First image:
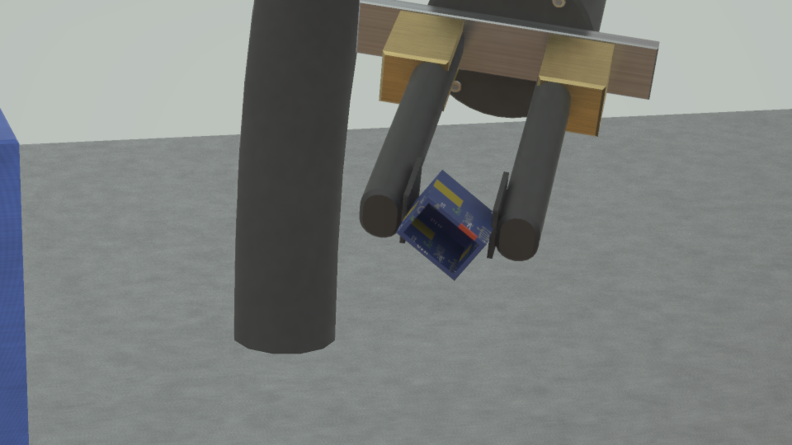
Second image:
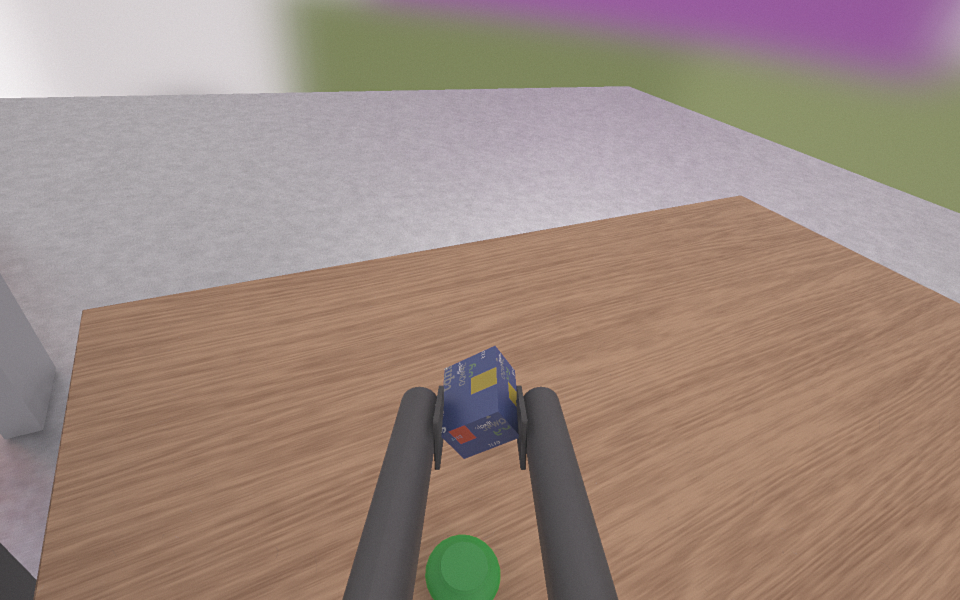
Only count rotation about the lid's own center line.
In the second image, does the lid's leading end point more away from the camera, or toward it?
away
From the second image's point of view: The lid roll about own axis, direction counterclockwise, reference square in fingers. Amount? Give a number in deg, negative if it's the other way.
+31.4
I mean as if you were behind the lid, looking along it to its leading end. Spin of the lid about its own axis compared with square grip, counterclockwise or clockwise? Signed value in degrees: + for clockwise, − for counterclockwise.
-31.4
